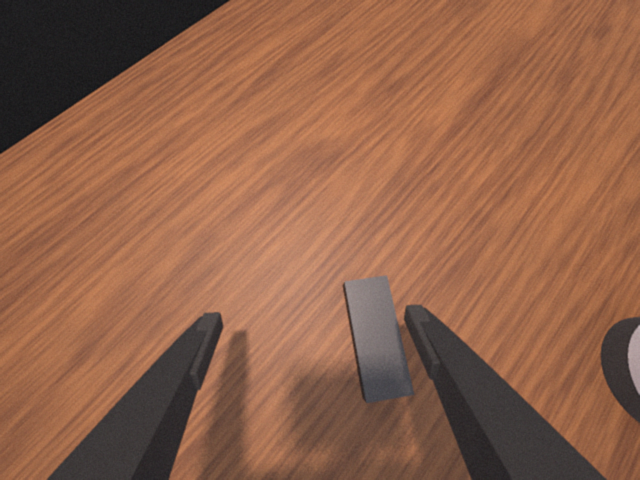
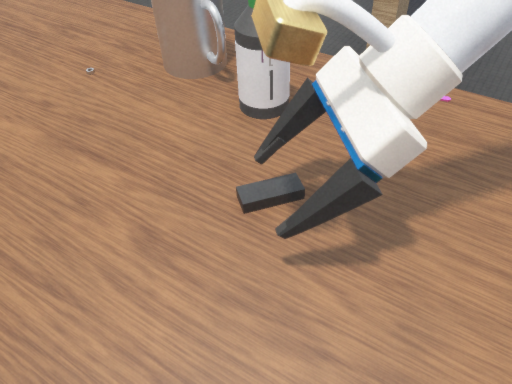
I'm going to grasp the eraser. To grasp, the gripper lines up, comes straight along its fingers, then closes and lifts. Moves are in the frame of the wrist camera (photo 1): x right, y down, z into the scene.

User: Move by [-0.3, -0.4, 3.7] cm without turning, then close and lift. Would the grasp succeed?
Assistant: No

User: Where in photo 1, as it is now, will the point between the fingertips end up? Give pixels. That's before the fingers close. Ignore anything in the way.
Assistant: [310, 291]

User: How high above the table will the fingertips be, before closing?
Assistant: 0.5 cm

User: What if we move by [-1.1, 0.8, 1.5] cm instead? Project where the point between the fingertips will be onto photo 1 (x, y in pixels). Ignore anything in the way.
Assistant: [293, 323]

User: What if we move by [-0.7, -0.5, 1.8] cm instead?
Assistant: [301, 297]
